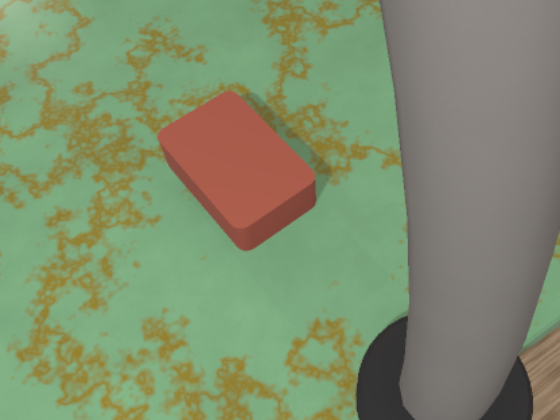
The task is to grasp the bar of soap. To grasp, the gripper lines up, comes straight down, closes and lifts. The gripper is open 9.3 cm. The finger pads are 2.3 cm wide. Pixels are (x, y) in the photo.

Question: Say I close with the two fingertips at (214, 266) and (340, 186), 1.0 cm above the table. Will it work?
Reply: Yes
